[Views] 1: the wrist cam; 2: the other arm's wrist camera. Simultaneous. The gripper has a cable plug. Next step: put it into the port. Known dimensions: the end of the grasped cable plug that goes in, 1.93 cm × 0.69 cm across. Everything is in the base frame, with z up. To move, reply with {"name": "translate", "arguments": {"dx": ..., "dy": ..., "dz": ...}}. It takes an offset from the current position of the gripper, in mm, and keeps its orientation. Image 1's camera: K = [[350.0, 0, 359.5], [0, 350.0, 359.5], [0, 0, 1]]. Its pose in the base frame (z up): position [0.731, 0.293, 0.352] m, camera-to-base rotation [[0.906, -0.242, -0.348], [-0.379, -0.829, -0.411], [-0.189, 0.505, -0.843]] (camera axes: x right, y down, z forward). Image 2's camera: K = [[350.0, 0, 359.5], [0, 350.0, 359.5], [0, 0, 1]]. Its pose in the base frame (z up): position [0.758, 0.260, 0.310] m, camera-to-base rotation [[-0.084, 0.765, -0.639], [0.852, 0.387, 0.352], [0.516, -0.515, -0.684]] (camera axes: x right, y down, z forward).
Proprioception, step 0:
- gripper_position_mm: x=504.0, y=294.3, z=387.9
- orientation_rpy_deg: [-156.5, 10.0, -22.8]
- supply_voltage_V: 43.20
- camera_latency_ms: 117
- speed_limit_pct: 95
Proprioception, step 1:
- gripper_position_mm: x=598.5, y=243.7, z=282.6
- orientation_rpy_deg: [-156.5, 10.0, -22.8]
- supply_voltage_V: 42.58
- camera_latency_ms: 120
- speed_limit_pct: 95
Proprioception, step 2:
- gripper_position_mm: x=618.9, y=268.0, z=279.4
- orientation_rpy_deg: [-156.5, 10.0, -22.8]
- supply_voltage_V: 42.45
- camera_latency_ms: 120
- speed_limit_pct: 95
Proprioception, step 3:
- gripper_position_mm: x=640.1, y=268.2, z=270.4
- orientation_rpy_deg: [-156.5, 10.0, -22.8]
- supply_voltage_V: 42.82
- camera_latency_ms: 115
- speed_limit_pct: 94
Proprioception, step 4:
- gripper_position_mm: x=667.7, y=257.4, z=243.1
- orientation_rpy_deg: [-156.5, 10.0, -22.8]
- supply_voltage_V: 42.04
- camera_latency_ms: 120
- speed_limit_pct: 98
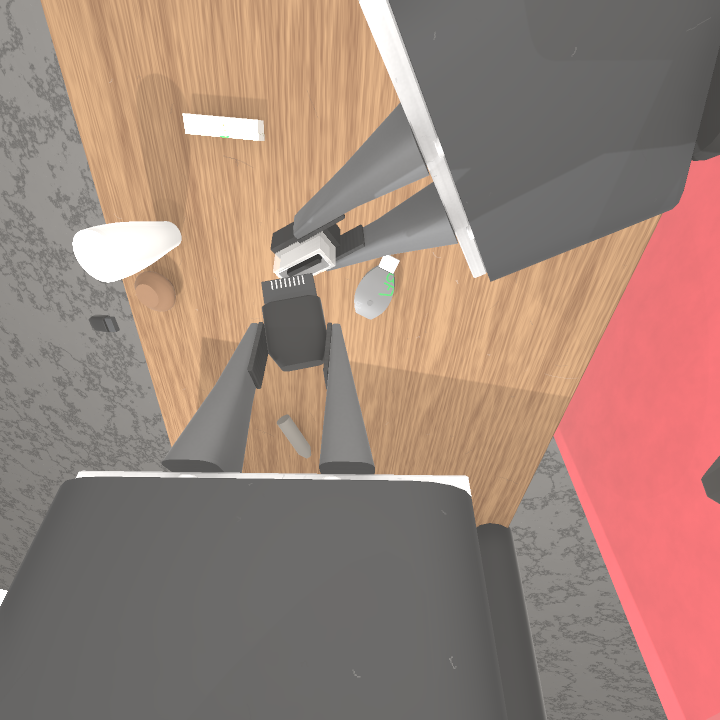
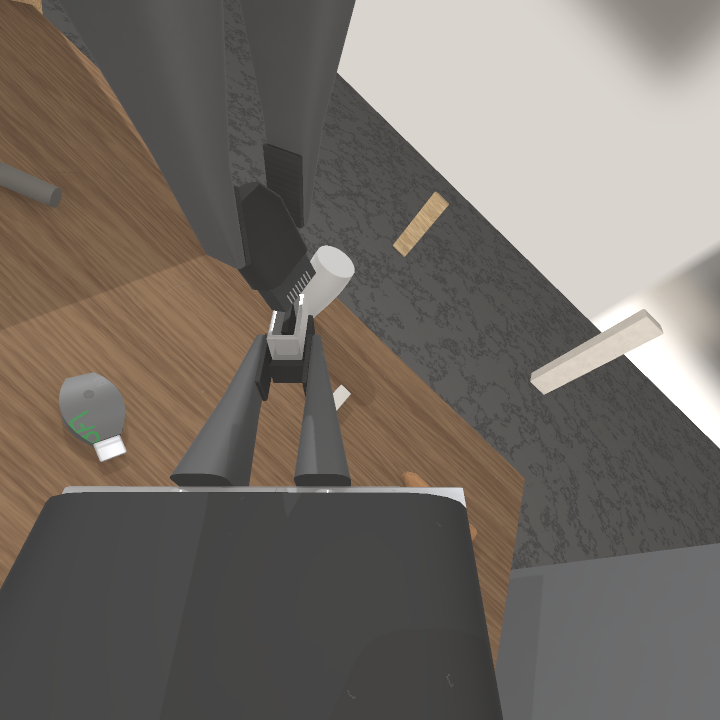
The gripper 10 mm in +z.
{"name": "translate", "arguments": {"dx": 0.0, "dy": 0.0, "dz": 10.0}}
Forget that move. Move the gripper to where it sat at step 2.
{"name": "translate", "arguments": {"dx": -48.8, "dy": 10.6, "dz": 36.3}}
